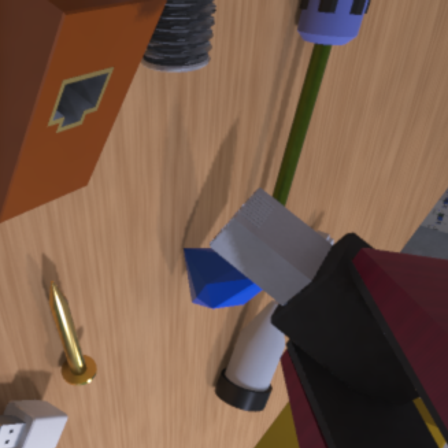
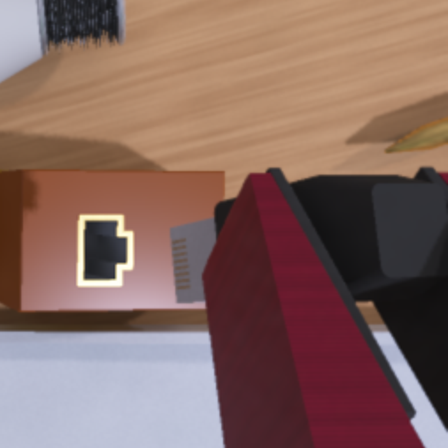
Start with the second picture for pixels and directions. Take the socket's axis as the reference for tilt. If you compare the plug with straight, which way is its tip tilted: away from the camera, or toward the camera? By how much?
Toward the camera, 5 degrees
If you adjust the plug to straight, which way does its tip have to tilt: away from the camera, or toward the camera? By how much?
Away from the camera, 5 degrees
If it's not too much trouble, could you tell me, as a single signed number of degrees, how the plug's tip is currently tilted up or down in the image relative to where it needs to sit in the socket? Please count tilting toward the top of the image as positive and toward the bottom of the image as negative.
-11°
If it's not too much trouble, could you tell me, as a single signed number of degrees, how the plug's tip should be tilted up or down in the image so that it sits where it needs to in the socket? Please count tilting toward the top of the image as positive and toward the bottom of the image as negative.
+11°
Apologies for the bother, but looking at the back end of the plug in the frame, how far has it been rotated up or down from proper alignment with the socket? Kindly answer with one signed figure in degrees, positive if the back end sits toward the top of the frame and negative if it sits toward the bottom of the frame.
+11°
